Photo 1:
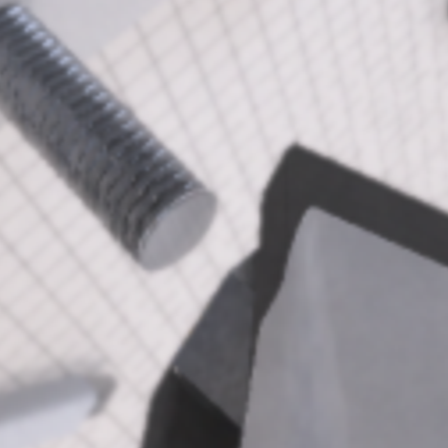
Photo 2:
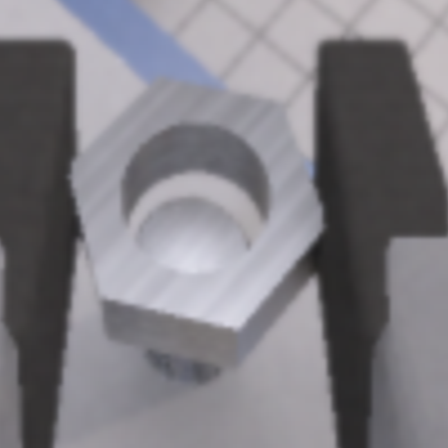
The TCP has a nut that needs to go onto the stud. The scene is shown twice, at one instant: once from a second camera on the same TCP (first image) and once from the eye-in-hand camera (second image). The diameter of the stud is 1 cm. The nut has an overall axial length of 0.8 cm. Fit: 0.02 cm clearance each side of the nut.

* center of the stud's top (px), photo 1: [180, 233]
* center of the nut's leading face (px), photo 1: [236, 302]
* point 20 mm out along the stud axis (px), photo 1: [326, 385]
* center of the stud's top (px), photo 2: [190, 259]
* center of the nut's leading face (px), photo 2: [195, 242]
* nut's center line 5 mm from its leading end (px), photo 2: [195, 214]
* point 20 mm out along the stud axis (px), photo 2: [191, 196]
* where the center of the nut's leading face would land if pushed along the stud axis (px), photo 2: [194, 267]
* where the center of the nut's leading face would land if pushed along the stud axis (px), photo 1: [174, 237]

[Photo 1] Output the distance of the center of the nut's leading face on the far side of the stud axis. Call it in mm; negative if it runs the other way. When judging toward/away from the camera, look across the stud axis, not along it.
0

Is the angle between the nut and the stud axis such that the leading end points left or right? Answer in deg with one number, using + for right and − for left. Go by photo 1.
-5.5

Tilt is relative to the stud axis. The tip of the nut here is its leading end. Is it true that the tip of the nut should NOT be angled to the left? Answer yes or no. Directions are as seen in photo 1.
yes

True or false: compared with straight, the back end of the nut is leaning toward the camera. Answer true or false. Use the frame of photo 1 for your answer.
false

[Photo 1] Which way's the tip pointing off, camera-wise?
Toward the camera.

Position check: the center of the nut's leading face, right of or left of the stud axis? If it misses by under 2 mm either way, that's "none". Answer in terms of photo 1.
none

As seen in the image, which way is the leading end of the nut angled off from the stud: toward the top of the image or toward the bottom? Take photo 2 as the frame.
bottom

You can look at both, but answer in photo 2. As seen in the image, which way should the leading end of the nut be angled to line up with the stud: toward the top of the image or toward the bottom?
top
